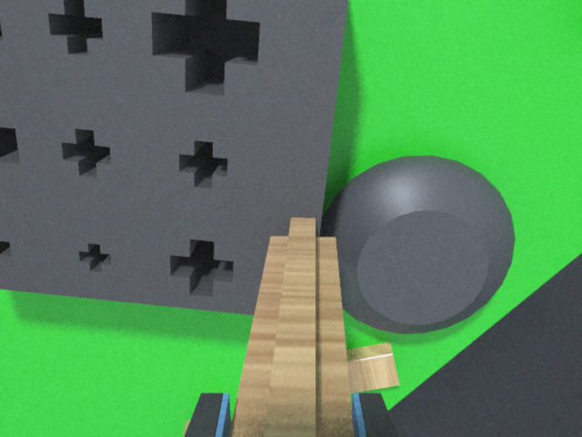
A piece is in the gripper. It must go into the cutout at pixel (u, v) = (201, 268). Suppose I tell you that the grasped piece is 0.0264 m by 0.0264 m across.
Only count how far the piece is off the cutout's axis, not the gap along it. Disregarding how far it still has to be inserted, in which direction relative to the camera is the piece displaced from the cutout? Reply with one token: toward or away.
toward

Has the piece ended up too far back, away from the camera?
No

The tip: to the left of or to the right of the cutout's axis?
Right

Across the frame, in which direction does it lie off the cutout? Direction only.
right

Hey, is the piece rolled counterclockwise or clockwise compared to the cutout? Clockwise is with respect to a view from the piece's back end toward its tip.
Counterclockwise

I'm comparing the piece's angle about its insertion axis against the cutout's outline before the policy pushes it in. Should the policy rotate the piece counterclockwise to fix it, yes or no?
No.

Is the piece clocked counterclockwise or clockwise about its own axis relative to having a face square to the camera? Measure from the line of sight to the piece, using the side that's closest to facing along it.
Counterclockwise

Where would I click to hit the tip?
(302, 247)

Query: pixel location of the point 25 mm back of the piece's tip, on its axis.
(301, 278)

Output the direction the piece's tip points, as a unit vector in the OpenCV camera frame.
[0.05, -0.38, 0.92]

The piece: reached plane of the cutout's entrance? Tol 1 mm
Yes

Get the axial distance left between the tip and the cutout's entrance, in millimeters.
0.2

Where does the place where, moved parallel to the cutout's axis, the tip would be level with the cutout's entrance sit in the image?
(302, 247)
